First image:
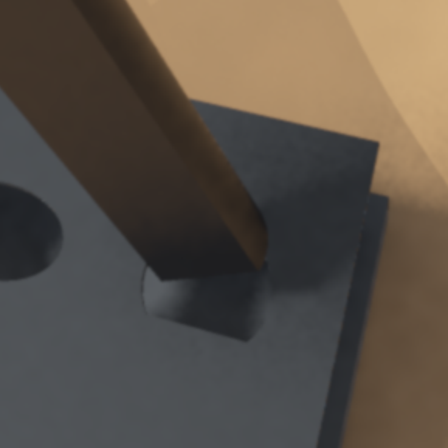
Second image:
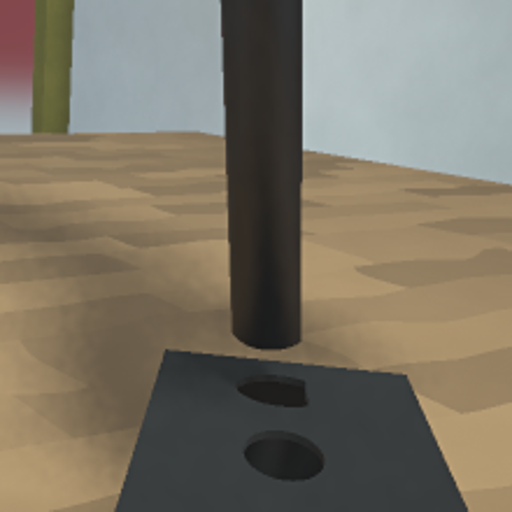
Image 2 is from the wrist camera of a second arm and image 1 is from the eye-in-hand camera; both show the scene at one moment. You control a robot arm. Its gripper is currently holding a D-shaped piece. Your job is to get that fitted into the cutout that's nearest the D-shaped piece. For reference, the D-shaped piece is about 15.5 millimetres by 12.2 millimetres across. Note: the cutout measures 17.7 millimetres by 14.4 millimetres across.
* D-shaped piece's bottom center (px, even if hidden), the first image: (211,246)
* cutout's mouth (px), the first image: (206,287)
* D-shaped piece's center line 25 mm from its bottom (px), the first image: (147,159)
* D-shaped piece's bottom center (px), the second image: (270,333)
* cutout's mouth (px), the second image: (279,390)
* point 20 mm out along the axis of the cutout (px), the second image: (288,296)
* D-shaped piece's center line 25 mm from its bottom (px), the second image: (268,221)
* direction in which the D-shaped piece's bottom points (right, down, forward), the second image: [0.10, 0.91, 0.40]
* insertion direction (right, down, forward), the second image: [-0.04, 0.98, 0.20]
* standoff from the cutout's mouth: 11.6 mm
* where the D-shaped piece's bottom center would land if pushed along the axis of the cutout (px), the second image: (265,386)
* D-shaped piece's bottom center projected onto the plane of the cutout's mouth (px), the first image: (219,268)
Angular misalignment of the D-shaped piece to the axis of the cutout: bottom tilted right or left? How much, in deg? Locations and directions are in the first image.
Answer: 11° right
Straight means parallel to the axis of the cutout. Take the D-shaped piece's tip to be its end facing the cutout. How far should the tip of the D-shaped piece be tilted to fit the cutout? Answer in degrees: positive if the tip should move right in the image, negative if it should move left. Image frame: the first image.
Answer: -11°
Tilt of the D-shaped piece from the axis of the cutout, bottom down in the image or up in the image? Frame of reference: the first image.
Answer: down
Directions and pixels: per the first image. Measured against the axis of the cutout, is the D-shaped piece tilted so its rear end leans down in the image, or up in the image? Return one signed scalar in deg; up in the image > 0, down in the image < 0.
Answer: 9
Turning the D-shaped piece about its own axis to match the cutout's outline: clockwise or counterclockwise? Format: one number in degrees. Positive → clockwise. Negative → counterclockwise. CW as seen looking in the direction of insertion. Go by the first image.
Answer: 17
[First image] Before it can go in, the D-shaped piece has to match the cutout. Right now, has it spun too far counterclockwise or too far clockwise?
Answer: counterclockwise
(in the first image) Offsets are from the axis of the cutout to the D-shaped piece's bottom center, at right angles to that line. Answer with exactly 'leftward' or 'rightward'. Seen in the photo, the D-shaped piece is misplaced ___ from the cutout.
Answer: rightward
